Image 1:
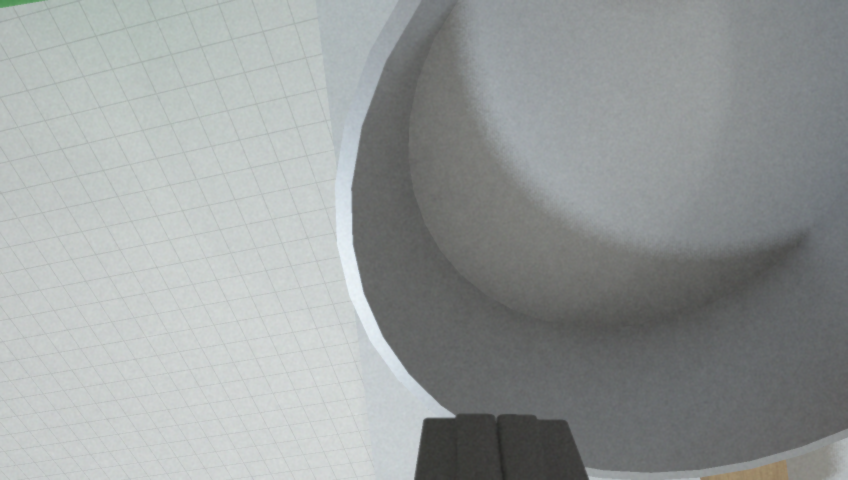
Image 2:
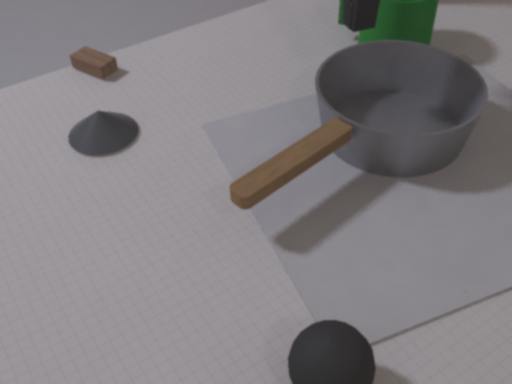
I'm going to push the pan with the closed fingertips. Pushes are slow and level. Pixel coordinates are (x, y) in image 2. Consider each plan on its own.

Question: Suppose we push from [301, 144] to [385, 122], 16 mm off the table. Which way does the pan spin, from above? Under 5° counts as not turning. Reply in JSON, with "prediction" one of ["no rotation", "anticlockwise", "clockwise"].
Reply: {"prediction": "no rotation"}

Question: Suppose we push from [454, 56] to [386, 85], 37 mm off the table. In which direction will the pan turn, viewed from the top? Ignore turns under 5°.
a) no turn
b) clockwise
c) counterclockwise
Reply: c

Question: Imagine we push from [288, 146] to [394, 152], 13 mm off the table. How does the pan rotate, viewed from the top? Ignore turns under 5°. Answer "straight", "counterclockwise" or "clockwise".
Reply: counterclockwise
